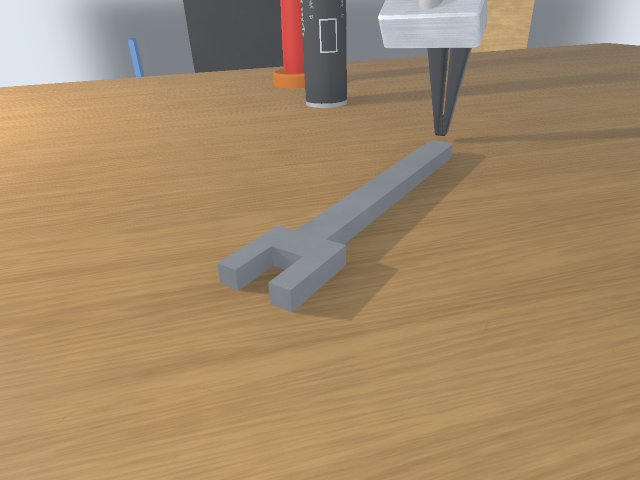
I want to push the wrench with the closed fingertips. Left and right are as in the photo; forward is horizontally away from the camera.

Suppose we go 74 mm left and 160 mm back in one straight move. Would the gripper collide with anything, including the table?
Yes.
